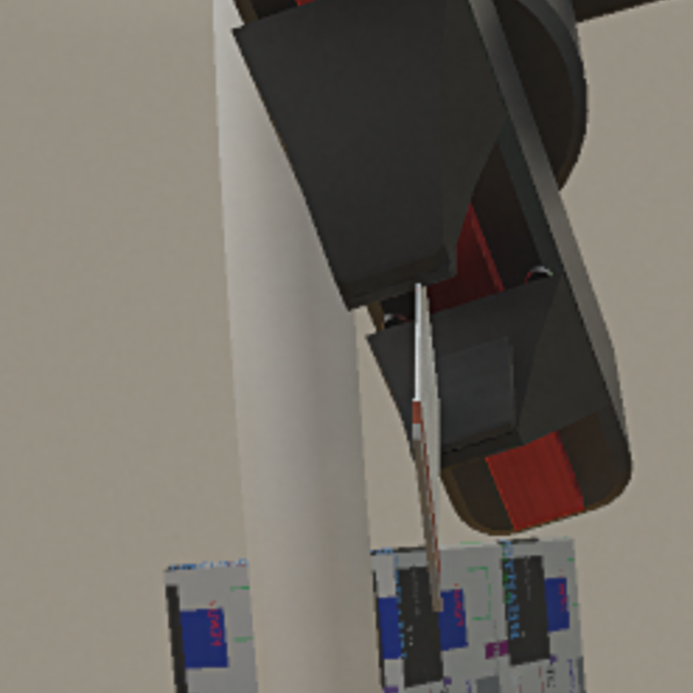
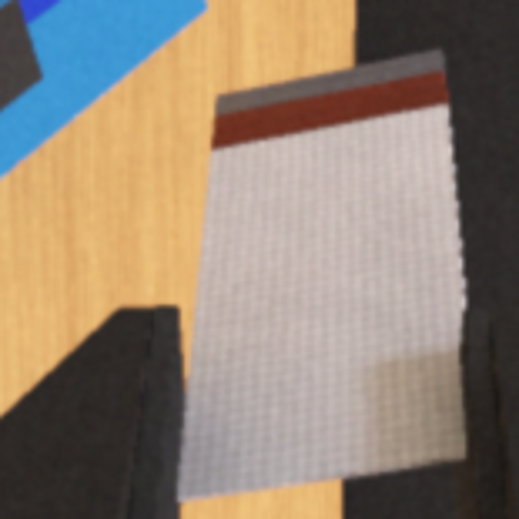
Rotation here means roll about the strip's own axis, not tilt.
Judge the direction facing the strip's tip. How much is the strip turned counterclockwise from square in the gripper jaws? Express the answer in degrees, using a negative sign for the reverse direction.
-15
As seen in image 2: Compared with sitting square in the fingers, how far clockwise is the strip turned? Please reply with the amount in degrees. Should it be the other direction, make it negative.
-15
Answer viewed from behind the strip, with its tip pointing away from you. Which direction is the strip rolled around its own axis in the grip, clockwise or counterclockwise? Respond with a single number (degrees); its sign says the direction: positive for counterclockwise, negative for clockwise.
15
